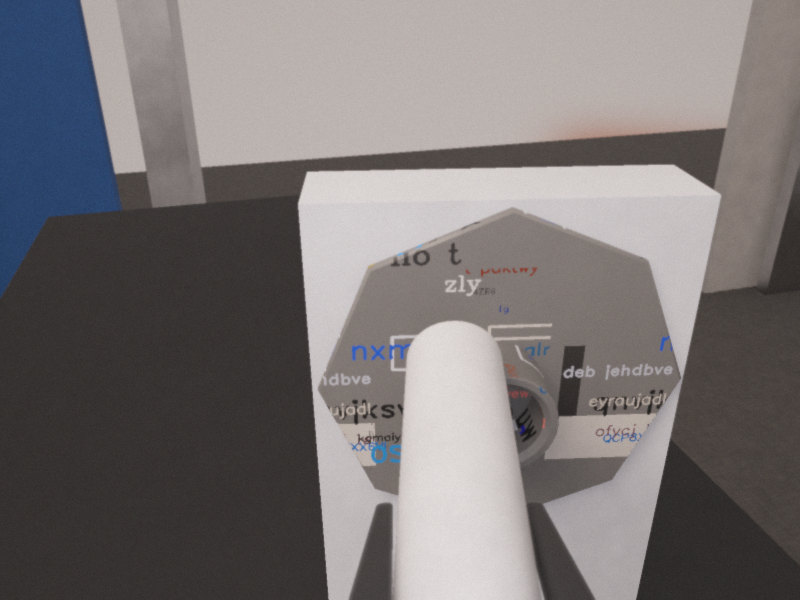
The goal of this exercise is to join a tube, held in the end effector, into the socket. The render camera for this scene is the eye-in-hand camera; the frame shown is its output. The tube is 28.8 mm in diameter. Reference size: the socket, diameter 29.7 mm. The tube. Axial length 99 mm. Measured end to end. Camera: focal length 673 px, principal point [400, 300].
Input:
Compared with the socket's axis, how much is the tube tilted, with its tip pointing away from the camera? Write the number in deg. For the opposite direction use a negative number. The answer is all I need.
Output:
-1
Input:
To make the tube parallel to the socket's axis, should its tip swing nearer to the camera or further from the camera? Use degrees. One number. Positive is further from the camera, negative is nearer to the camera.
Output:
1
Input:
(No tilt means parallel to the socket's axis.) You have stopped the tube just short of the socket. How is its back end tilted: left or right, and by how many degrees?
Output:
Left, 6°
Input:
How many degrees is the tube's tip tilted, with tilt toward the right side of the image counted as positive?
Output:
6°
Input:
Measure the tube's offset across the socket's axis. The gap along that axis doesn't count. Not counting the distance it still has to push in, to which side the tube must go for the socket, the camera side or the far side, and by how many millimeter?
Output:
To the far side, 32 mm.
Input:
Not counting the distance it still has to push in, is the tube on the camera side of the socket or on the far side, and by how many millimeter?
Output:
On the camera side, 32 mm.
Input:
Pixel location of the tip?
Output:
[454, 361]
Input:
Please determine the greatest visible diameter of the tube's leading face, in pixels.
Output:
95
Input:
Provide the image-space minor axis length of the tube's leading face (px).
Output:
78
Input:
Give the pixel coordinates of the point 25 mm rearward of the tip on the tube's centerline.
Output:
[456, 413]
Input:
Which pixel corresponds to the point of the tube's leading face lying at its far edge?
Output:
[464, 399]
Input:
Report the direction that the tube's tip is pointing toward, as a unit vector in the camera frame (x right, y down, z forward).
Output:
[0.04, -0.48, 0.88]
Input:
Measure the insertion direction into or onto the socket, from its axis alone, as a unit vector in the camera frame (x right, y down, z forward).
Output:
[-0.05, -0.44, 0.90]
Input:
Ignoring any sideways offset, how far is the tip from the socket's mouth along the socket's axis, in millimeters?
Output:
4 mm
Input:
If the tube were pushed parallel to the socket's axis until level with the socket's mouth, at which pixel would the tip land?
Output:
[452, 355]
